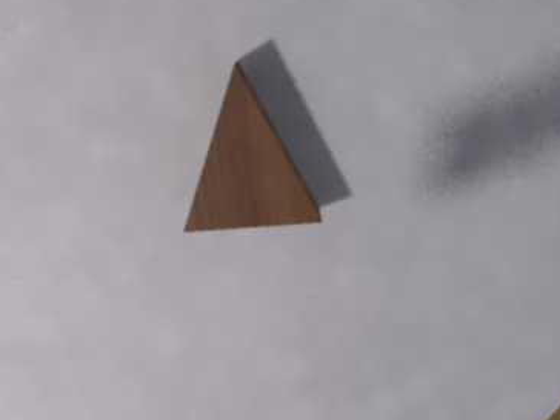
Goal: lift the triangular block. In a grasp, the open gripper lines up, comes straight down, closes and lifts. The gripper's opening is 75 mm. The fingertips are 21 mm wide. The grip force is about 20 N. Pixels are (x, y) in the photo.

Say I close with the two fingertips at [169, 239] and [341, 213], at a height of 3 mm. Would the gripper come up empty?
No.
